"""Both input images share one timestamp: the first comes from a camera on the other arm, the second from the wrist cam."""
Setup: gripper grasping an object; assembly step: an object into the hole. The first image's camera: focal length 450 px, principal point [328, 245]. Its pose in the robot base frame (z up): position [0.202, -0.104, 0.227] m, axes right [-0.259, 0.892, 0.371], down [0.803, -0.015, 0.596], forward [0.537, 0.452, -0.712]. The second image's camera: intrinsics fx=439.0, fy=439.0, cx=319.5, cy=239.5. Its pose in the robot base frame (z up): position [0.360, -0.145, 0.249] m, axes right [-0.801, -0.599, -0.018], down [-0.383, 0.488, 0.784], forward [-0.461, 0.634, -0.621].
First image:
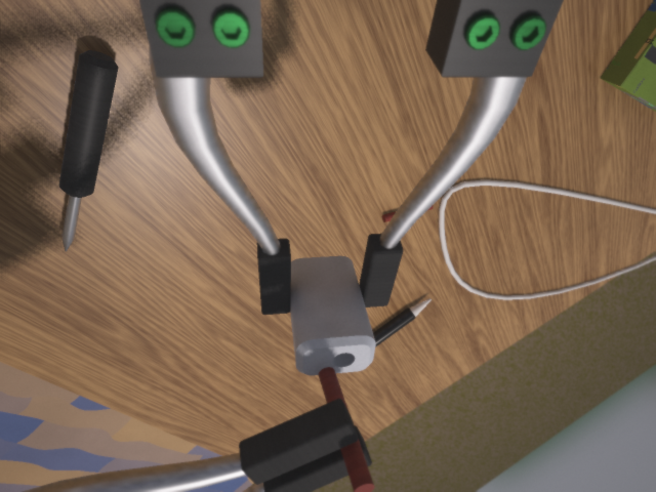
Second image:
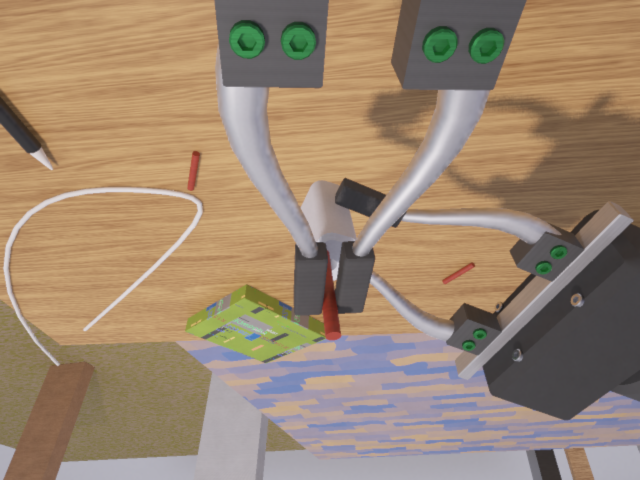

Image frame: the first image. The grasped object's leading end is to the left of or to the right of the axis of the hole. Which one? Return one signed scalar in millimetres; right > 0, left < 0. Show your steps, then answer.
Tip at [326, 372], hole at [343, 360]
Gap along the axis ≈ 0.4 mm
Pushed straight in, it lands at [326, 371]
Its miss has a component of 19.3 px left
Scale that way ≈ 3.84 px/mm
Offset = 19.3 / 3.84 = 5.0 mm
=> -5.0
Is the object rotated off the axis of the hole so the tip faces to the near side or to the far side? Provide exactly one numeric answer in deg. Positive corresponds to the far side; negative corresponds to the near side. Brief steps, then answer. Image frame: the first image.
If it were straight, the object would be seen about 54° from end-on
It's seen about 53° from end-on
Its tail end leans 54 - 53 = 1° to the near side, so its tip points to the far side
=> 1
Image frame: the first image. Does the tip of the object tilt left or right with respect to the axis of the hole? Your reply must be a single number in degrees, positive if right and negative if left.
-7
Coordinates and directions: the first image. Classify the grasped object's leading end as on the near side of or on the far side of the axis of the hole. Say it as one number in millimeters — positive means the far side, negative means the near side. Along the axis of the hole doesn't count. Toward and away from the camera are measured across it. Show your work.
The first image: tip at [326, 372], hole at [343, 360]
The second image: tip at [322, 253], hole at [328, 265]
Let g be the gap along the axis, d the offset away from the first image's camera, and s the offset to the right in the first image
s ≈ -5.0 mm
In the first image it looks 2.3 mm out along the axis: 0.8 g + 0.6 d + 0.02 s = 2.3
In the second image it looks -1.3 mm across the axis (right is positive): -0.93 d - 0.36 s = -1.3
Solving: g = 0.5 mm, d = 3.3 mm
=> 3.3
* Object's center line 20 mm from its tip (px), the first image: [348, 442]
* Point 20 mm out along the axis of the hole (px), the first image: [359, 432]
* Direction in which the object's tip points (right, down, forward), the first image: [-0.26, -0.56, 0.79]
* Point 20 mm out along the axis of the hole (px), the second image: [335, 310]
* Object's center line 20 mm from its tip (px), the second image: [329, 304]
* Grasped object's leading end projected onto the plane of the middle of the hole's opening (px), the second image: [322, 252]
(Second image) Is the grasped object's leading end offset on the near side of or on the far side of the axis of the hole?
Near side
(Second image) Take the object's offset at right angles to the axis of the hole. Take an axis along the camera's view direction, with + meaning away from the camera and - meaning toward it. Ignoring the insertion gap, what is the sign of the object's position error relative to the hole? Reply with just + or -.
-
